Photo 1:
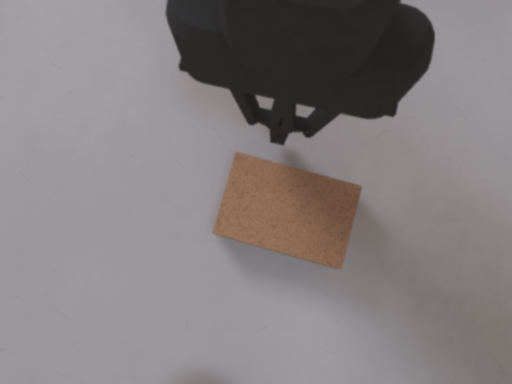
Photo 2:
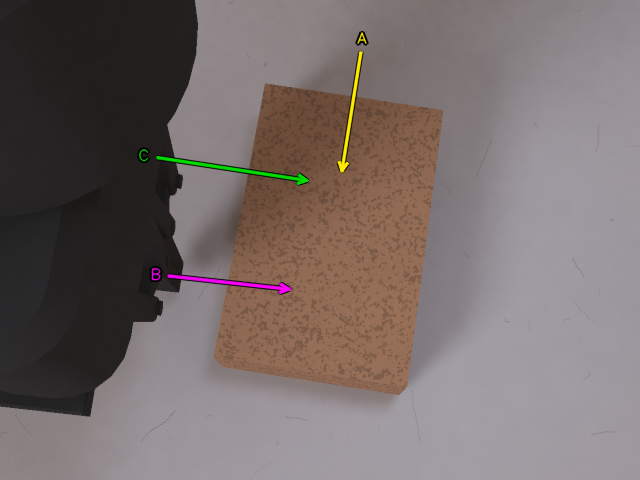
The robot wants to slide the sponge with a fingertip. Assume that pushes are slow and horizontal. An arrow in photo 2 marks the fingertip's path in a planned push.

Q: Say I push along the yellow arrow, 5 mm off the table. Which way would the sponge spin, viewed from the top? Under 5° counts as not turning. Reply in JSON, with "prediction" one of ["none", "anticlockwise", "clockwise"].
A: {"prediction": "none"}
